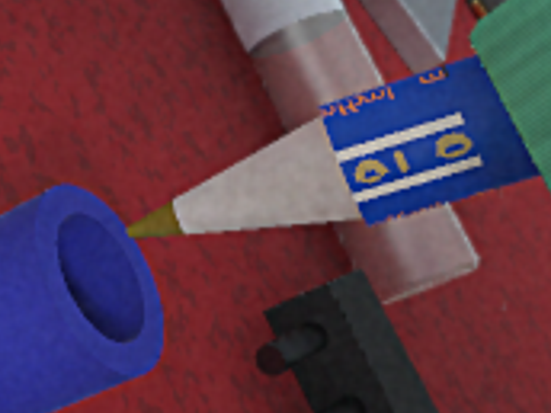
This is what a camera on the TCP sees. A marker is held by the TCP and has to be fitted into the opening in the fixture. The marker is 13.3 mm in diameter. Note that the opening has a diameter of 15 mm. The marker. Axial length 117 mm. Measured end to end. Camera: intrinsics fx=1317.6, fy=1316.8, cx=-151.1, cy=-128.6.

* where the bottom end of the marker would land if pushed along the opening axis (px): (101, 246)
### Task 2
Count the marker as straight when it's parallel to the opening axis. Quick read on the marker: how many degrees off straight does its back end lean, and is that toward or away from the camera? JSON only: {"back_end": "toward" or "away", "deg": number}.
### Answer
{"back_end": "away", "deg": 16}
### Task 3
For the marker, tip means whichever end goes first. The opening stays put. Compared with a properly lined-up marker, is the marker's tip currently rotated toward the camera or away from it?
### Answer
The tip is rotated 16° toward the camera.
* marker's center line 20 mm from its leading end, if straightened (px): (278, 160)
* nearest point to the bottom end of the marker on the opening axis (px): (128, 263)
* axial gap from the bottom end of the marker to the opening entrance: 3.9 mm
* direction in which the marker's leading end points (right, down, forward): [-0.87, 0.38, 0.31]
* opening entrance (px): (101, 276)
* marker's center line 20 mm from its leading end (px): (301, 178)
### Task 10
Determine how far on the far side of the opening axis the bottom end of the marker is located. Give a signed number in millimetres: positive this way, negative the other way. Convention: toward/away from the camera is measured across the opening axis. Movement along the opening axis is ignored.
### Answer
3.2
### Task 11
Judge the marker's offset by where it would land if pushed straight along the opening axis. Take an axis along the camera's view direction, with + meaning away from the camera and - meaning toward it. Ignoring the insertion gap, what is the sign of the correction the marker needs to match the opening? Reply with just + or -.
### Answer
-
